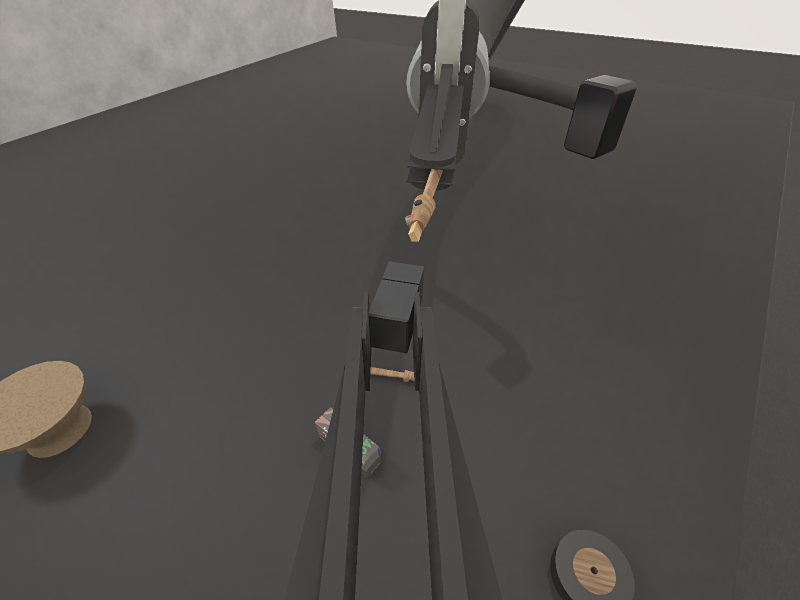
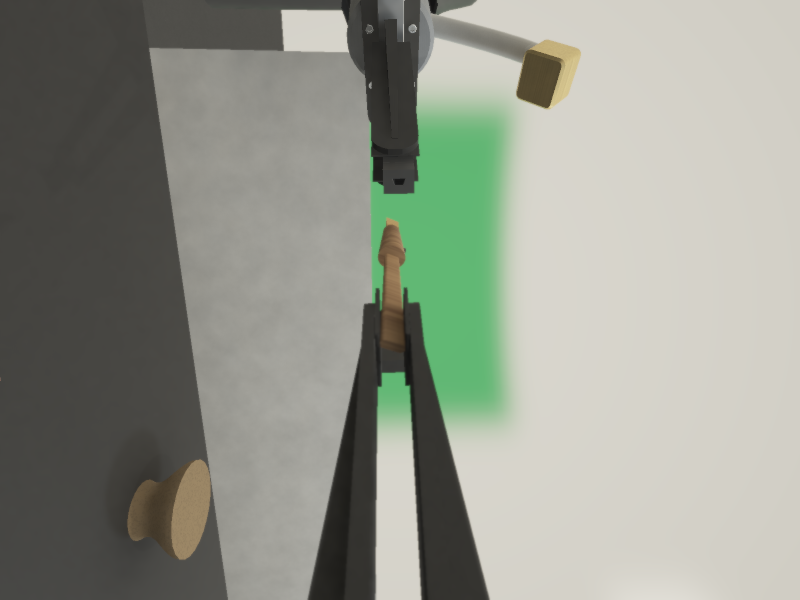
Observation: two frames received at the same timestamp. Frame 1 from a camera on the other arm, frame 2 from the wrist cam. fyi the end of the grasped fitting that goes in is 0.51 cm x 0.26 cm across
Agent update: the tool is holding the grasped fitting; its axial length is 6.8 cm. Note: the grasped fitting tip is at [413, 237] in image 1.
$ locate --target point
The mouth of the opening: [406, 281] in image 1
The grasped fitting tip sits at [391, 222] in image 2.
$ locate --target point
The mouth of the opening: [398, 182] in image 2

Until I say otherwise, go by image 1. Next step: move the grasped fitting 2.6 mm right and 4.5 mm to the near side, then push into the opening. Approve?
No. Turn the grasped fitting 25° counterclockwise, as seen from its rear end. Then make that move, and slide it straight in.
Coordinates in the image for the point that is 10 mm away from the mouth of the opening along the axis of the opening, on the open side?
[412, 262]
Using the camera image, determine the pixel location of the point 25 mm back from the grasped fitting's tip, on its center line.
[424, 205]
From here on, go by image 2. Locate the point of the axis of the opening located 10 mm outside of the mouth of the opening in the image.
[399, 191]
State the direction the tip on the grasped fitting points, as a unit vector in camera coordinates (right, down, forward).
[-0.02, -0.63, 0.78]
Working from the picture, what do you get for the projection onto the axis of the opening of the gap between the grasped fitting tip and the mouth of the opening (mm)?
30.3
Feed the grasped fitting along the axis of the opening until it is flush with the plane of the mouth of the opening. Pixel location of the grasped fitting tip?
[390, 189]
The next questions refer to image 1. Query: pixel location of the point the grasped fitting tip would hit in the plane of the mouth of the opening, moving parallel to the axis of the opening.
[394, 288]
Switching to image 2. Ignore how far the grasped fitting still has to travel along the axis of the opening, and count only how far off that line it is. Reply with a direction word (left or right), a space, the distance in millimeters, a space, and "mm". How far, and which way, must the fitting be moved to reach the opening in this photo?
right 3.9 mm
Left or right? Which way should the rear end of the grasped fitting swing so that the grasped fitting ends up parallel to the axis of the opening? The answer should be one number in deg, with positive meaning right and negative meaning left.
0
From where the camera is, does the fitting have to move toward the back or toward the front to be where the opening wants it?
front
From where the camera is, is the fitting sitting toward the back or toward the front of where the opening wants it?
back
